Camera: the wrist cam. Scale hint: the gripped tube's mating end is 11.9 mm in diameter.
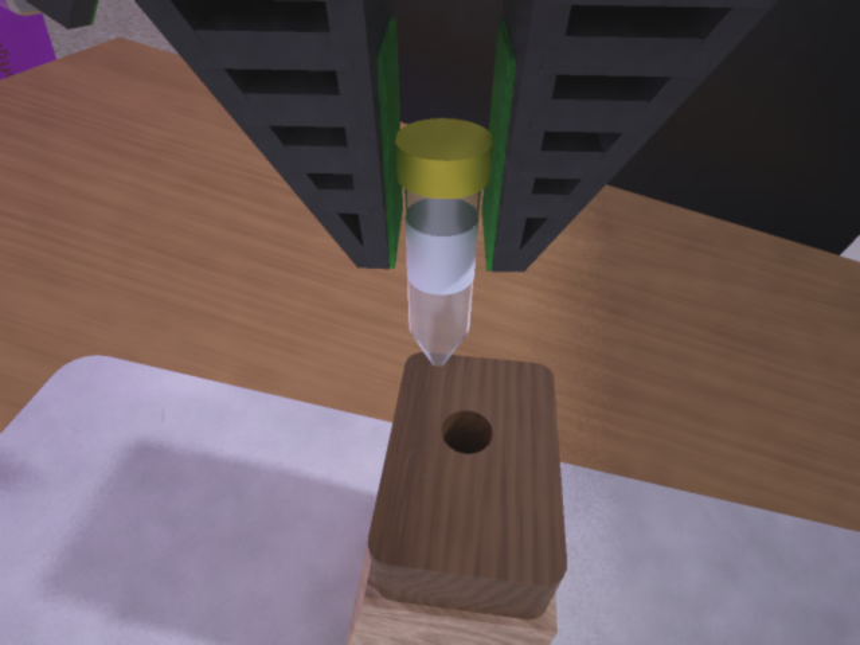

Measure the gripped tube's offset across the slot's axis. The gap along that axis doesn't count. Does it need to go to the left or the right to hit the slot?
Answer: right

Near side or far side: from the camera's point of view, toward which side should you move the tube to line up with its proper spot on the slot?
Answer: Far side

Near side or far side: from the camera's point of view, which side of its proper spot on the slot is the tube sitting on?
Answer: Near side
